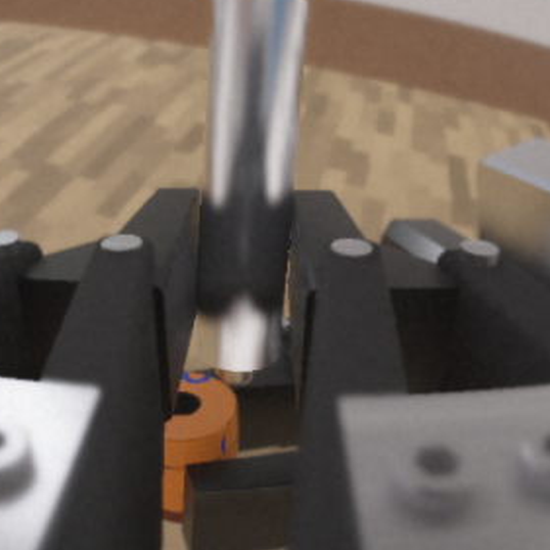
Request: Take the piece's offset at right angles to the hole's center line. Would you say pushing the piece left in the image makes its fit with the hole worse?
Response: No
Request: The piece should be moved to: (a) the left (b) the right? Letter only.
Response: a
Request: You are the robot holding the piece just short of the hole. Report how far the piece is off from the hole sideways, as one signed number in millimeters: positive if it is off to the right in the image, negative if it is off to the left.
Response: +9.7 mm
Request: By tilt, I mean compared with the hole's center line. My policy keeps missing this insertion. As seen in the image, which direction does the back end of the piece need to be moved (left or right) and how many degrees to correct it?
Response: Left, 3.9 degrees
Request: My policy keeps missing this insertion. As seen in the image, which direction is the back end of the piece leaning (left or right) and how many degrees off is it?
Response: Right, 3.9 degrees
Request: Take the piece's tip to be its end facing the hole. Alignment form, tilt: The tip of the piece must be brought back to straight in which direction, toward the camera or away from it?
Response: The tip must be brought back 7.4° away from the camera.
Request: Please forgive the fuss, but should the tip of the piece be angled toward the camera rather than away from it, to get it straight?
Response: No
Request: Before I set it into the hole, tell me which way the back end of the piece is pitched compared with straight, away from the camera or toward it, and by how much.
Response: Away from the camera by 7.4°
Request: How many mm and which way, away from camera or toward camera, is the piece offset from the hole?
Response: 1.3 mm toward the camera.
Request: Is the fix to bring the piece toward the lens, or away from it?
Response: Away from the lens, 1.3 mm.
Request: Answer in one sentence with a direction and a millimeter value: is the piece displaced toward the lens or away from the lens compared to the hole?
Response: It is displaced 1.3 mm toward the lens.
